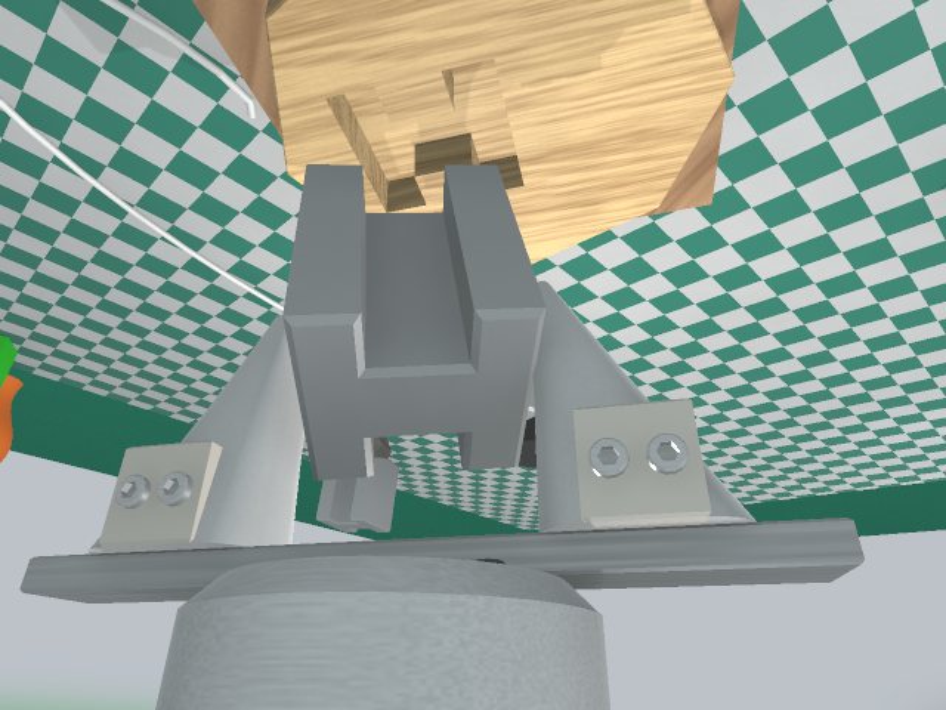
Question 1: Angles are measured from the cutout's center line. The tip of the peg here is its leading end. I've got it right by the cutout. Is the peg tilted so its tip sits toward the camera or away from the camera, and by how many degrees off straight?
Tip away from the camera, 19°

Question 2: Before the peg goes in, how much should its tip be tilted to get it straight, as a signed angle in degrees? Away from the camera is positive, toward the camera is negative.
-19°

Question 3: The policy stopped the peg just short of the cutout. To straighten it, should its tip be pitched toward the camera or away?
Its tip should be pitched toward the camera.

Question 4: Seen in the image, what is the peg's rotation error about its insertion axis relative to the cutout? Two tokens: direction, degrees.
clockwise 19

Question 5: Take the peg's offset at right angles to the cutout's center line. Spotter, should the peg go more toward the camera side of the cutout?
Yes

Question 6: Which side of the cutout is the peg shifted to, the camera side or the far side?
The far side, 1.1 mm.

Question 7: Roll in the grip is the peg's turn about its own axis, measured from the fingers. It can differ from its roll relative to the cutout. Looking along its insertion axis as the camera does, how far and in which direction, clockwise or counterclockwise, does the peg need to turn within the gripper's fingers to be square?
It needs to turn 16° counterclockwise in the fingers.

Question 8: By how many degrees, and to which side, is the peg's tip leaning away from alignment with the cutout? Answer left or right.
4 degrees, left

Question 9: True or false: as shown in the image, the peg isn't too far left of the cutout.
False

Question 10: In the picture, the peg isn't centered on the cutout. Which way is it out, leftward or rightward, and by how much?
Leftward, 6.6 mm
